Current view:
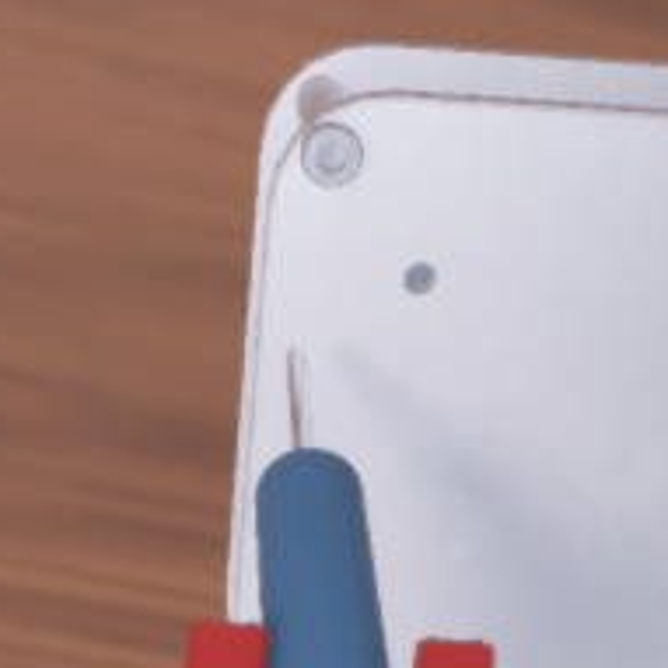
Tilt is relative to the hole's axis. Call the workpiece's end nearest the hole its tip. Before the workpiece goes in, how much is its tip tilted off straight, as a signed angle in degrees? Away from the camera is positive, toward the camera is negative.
-2°
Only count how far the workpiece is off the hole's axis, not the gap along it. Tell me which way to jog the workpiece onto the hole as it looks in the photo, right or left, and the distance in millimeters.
Right, 13 millimeters
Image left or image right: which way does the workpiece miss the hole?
Image left
